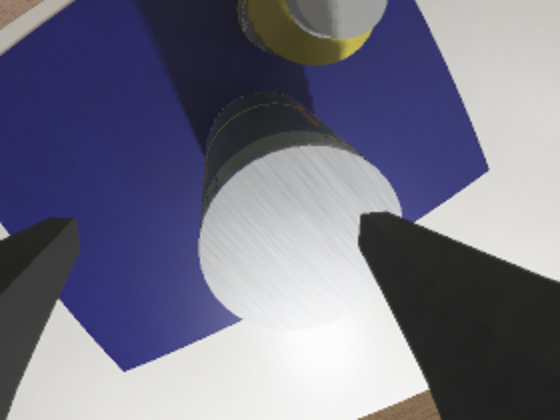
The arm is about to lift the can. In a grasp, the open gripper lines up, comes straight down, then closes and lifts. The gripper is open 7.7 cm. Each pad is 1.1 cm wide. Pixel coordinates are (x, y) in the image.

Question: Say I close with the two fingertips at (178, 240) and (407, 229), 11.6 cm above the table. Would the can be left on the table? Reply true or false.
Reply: false
